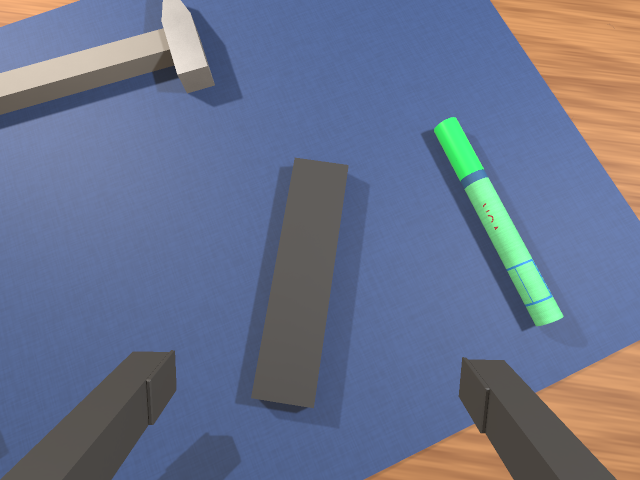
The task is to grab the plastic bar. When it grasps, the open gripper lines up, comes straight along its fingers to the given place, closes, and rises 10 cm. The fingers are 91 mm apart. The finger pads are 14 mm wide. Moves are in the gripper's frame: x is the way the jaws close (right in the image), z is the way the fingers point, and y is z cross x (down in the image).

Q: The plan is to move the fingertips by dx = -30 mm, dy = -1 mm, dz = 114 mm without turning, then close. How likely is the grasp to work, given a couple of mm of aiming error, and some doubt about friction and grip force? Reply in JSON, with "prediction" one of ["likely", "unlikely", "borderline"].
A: {"prediction": "borderline"}
